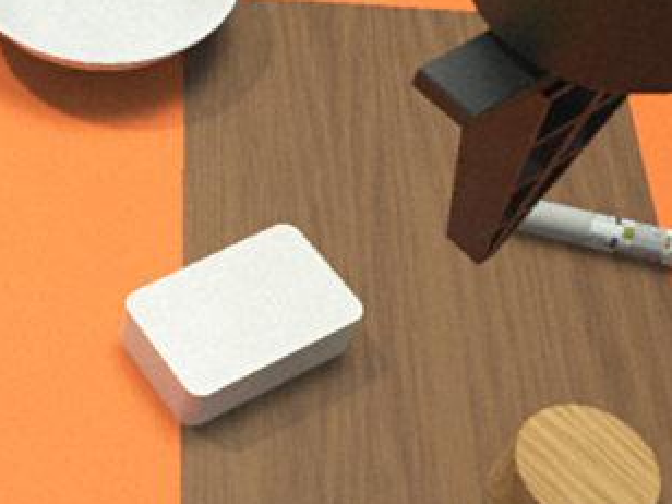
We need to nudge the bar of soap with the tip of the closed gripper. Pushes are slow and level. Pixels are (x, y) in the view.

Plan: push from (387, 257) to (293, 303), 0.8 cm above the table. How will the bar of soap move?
It slides along with almost no turn.
